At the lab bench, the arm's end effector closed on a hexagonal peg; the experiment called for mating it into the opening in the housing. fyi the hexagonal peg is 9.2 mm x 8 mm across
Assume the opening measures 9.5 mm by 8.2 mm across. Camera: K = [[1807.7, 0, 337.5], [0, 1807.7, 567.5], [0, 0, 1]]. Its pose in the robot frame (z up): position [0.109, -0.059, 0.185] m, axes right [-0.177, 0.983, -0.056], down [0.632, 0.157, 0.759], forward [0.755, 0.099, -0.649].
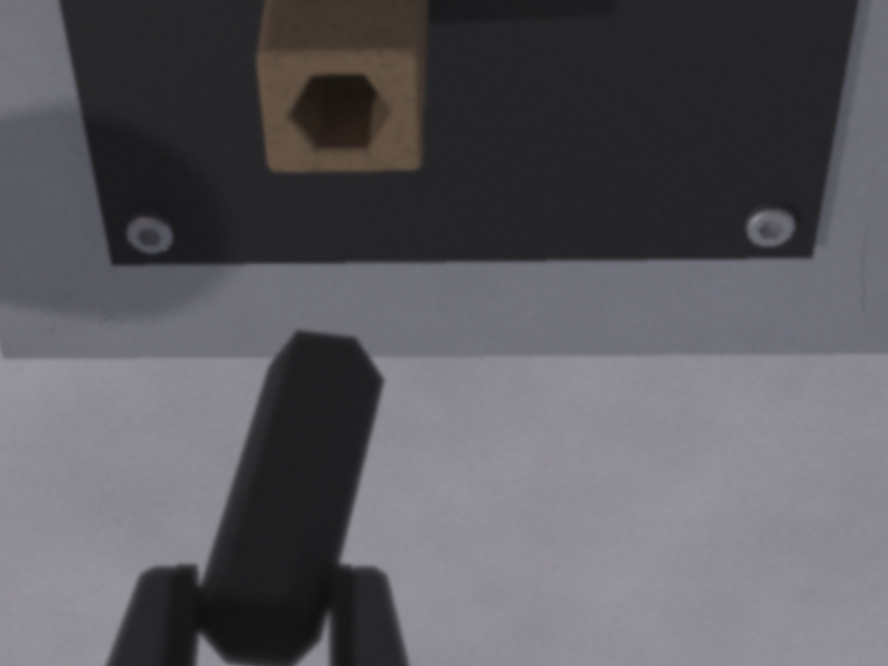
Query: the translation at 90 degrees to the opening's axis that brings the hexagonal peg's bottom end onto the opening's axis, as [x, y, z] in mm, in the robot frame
[2.4, -0.5, 0.0]

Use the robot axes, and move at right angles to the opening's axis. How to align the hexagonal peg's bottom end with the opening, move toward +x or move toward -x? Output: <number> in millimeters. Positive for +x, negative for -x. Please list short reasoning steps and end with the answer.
Move to the right ≈ -0.8 mm, along [-0.11, 0.99, 0.00]
Move further from the camera ≈ 2.3 mm, along [0.99, 0.11, 0.00]
x: -0.8 × -0.11 + 2.3 × 0.99 = 2.4 mm
Answer: 2.4

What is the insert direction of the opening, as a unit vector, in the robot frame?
[0.00, 0.00, -1.00]

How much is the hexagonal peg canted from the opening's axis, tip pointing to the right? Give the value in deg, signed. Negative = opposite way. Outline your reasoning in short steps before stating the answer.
Tip at (327, 368)
20 mm back along its center line: (276, 553)
If it were straight, that would be at (310, 562)
The difference has a component of 35.2 px to the left
At about 14.12 px/mm, that's 35.2 / 14.12 = 2.5 mm
Its rear end leans asin(2.5 / 20) = 7° that way, so its tip points to the right
Answer: 7

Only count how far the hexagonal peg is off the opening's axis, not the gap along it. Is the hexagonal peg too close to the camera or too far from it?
Too close

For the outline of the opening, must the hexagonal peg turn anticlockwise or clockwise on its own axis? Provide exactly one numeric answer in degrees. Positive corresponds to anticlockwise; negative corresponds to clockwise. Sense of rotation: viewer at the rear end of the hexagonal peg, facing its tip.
3

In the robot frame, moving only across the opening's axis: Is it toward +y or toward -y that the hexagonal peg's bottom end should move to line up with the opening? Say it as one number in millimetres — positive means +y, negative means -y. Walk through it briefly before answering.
Move to the right ≈ -0.8 mm, along [-0.11, 0.99, 0.00]
Move further from the camera ≈ 2.3 mm, along [0.99, 0.11, 0.00]
y: -0.8 × 0.99 + 2.3 × 0.11 = -0.5 mm
Answer: -0.5

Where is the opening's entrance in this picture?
(341, 114)

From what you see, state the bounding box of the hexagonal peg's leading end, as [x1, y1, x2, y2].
[280, 331, 375, 403]

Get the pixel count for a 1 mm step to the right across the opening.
10.9

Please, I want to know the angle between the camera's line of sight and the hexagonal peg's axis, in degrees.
43 degrees

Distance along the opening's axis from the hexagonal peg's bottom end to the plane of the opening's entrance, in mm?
36.3 mm

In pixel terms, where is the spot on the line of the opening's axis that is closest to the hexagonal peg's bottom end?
(315, 388)

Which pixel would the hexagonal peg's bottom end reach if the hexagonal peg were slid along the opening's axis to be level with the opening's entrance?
(351, 94)
